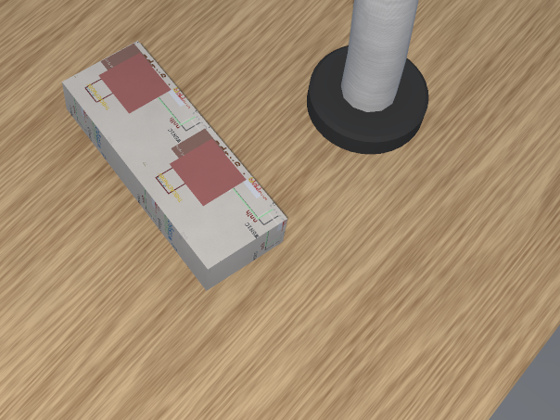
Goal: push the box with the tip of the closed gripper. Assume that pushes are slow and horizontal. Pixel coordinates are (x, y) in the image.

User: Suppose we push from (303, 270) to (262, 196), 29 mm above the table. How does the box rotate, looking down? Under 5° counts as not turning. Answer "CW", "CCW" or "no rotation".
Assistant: CCW
